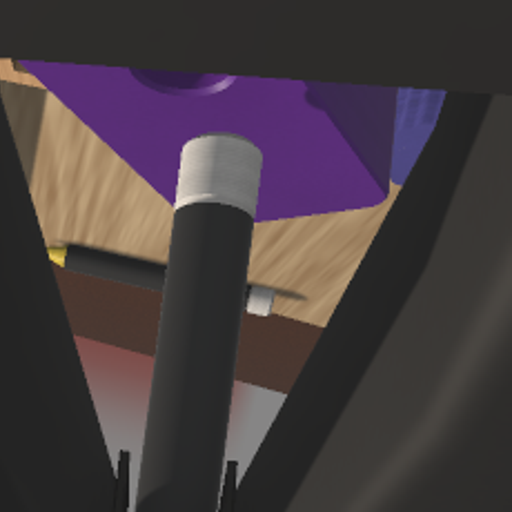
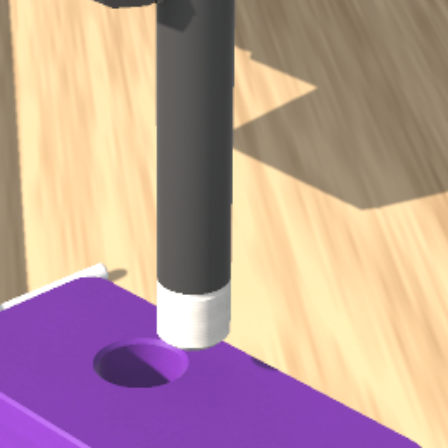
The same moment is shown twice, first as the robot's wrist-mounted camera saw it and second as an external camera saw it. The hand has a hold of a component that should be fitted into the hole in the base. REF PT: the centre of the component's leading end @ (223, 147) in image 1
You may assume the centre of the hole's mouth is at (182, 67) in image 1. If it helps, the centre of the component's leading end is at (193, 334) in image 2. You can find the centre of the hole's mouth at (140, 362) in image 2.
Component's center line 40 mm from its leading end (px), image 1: (182, 458)
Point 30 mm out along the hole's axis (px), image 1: (157, 304)
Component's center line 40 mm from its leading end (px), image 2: (195, 70)
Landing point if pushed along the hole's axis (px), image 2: (192, 377)
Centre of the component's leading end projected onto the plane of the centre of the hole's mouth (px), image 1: (228, 96)
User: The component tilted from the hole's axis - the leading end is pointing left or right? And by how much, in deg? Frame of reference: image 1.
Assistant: Right, 1°
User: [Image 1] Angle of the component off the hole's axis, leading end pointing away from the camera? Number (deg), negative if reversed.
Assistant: -1
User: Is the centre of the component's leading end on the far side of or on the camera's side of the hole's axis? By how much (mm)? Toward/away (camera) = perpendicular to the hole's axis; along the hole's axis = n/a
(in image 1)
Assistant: Far side, 5.7 mm
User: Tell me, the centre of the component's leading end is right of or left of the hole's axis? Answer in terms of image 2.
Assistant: Right
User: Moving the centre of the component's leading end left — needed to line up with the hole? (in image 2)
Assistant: Yes
